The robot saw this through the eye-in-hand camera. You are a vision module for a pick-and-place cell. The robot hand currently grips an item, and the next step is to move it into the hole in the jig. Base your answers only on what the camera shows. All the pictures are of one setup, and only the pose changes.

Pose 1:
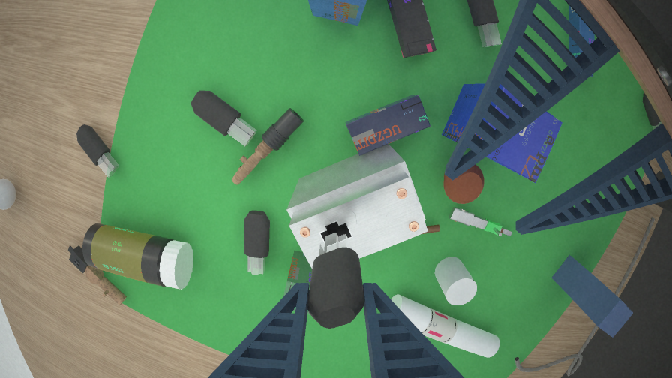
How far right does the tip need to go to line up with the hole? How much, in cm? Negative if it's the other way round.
0.0
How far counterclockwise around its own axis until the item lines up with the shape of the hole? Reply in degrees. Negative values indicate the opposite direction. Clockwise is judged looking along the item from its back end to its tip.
0
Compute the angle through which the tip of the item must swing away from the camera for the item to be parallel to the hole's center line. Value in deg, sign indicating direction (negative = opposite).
0
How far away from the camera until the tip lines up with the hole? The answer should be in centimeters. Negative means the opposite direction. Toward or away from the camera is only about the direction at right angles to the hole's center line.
0.0
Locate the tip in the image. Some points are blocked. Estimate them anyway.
[335, 244]

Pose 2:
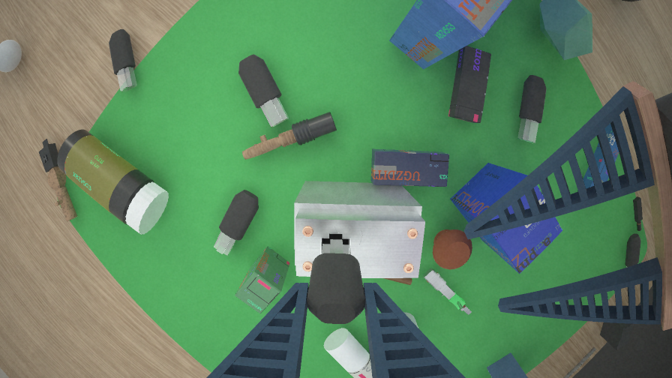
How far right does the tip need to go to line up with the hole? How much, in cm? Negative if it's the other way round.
0.0
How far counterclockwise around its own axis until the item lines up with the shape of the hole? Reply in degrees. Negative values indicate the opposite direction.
1
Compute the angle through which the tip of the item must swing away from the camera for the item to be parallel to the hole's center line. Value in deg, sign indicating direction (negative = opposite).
0
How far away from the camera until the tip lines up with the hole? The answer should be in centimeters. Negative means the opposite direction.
0.0
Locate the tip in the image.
[335, 251]

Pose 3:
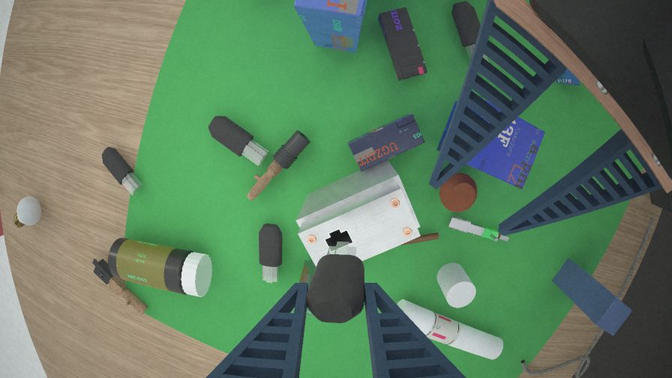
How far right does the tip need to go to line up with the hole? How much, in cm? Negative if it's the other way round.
-0.2
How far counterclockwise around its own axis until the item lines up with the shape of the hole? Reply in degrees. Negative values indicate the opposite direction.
26
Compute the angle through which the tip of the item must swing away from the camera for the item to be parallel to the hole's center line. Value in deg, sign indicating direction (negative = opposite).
-4
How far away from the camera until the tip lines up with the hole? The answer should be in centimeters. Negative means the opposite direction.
0.6
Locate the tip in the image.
[343, 253]

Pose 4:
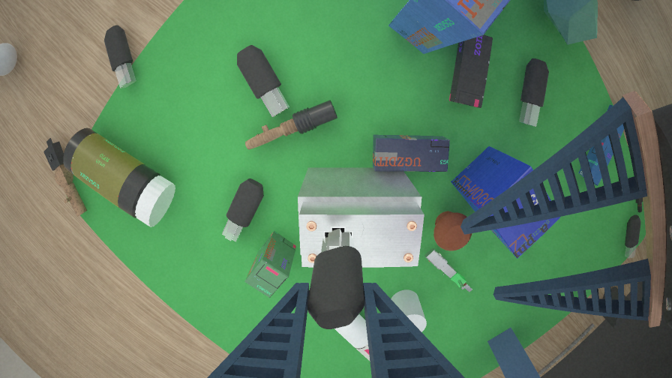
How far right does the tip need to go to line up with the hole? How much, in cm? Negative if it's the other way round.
0.0
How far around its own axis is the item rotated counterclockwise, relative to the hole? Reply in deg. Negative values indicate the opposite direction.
20
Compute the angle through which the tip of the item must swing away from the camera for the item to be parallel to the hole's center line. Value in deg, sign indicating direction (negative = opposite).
2
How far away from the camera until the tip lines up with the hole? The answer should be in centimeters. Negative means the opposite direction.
0.6
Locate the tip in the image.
[338, 240]

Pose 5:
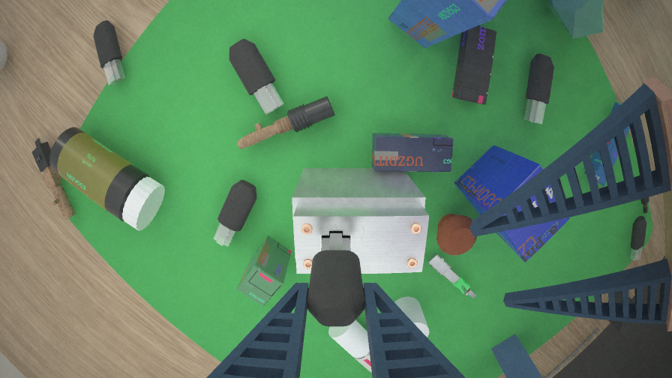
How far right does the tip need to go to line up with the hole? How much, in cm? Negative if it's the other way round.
0.0
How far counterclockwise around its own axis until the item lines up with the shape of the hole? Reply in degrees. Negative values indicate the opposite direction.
0
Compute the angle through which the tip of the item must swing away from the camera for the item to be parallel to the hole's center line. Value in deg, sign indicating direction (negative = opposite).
0
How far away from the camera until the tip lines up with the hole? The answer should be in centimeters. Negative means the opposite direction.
0.0
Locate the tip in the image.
[336, 244]

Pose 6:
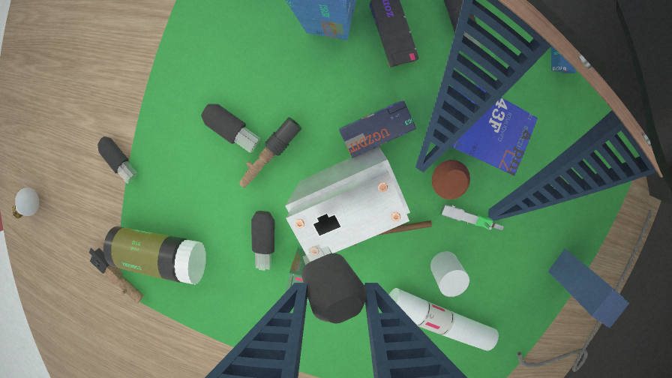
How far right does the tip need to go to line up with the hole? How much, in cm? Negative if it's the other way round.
0.1
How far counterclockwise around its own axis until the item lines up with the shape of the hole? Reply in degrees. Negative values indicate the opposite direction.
5
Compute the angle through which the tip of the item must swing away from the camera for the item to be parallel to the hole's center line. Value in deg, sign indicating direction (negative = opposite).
-11
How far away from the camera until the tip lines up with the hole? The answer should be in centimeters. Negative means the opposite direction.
-0.3
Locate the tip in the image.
[317, 257]

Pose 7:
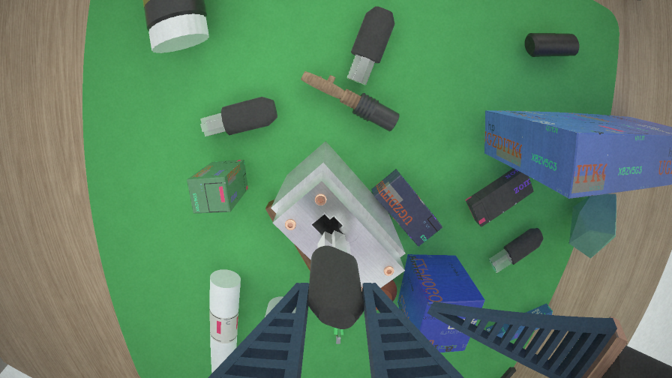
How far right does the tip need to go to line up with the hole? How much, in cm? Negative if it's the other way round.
-0.2
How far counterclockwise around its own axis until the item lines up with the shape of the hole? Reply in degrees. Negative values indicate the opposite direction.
-21
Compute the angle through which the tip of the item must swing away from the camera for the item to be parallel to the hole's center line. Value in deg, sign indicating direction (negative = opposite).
1
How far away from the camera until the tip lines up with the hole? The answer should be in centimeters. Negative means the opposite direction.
-0.5
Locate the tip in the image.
[333, 242]

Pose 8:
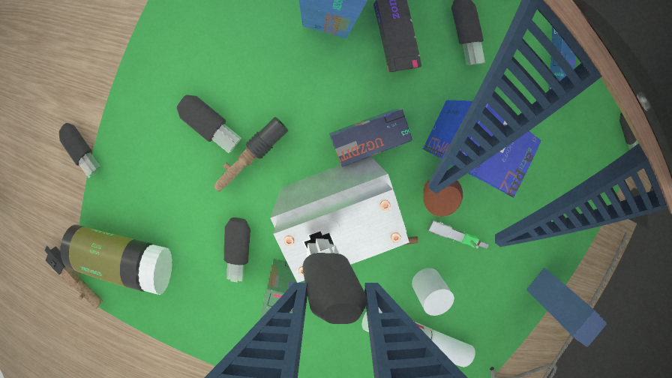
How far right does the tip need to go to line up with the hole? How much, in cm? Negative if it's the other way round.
0.0
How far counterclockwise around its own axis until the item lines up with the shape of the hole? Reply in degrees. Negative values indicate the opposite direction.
28
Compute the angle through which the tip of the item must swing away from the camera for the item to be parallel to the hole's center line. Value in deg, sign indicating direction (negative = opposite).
-3
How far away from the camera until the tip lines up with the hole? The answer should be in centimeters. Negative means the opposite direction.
0.2
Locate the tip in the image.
[320, 250]
